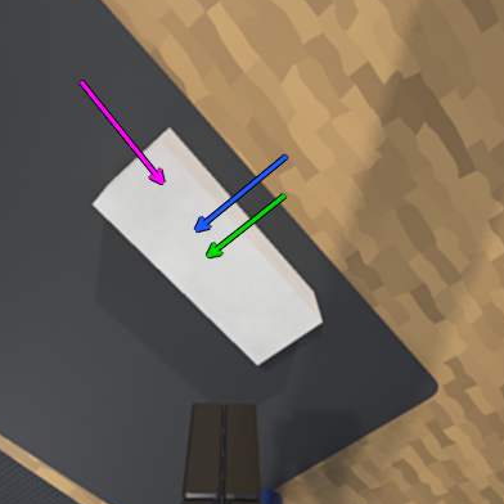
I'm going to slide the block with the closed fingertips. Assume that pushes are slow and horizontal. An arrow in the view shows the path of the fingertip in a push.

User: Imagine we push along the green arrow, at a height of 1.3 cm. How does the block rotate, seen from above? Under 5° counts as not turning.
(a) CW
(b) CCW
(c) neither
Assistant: c
